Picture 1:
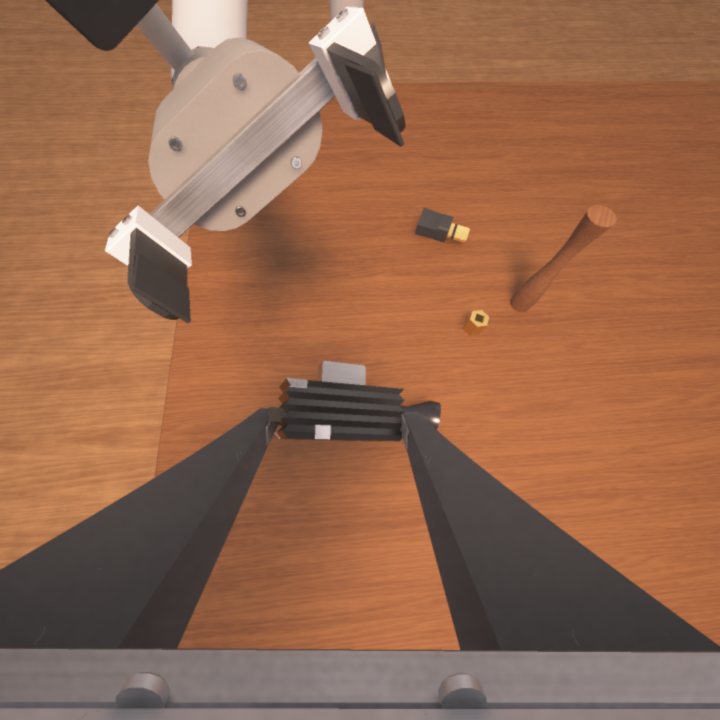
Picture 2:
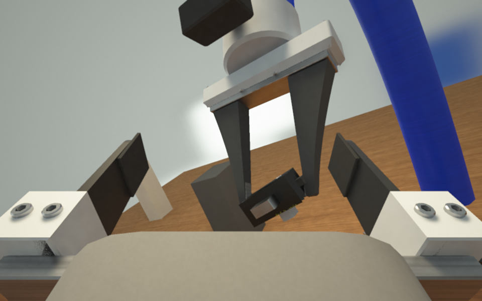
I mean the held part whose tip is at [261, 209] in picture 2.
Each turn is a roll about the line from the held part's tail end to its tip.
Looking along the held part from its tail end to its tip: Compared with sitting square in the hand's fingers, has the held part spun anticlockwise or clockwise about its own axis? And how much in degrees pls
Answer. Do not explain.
19° clockwise

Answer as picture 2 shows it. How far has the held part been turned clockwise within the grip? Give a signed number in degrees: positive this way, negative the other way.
-19

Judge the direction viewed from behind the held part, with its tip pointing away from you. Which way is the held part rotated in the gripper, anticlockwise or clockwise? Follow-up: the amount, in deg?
19° clockwise

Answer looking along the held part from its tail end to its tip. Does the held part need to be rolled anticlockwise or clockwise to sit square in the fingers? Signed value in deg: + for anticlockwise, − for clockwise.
19
